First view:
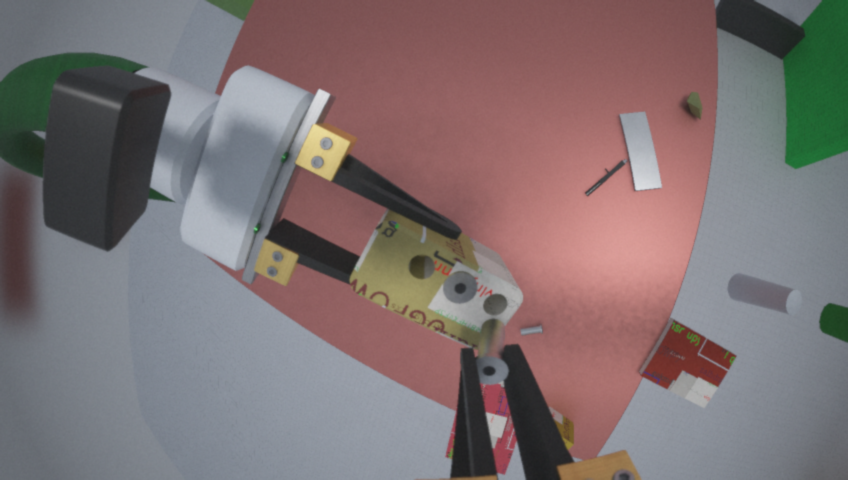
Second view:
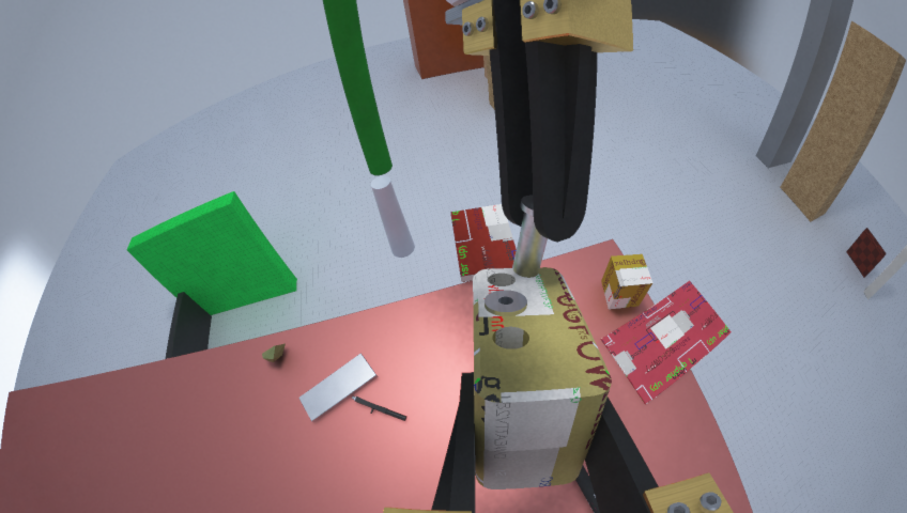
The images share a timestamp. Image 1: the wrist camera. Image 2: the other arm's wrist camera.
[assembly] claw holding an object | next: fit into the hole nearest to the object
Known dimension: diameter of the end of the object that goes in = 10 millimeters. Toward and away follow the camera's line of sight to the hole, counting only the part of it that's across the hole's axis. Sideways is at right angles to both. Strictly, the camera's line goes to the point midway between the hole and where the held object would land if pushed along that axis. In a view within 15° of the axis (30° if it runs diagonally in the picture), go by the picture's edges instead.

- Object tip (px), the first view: (493, 328)
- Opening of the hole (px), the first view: (495, 304)
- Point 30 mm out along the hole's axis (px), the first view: (511, 347)
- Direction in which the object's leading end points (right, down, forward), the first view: [0.22, -0.31, 0.92]
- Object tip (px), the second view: (525, 269)
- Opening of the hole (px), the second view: (501, 279)
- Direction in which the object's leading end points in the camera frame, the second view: [-0.09, 0.82, 0.56]
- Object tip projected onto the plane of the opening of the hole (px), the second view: (525, 272)
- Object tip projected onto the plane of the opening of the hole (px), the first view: (492, 327)
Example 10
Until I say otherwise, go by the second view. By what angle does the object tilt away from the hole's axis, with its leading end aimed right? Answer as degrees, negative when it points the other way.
-9.0
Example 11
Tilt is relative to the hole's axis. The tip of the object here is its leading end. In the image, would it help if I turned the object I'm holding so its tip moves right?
Yes
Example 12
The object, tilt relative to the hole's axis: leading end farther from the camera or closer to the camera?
Farther
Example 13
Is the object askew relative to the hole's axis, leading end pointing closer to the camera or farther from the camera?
Farther
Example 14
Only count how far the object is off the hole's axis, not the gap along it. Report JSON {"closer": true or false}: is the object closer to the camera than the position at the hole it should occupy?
{"closer": false}
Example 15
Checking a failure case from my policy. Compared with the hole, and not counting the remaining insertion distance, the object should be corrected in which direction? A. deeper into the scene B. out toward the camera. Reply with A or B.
B
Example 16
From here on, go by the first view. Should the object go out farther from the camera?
No
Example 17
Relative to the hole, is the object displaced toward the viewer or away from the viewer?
Away from the viewer
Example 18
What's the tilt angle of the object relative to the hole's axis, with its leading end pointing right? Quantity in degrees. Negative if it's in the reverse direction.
+12.6
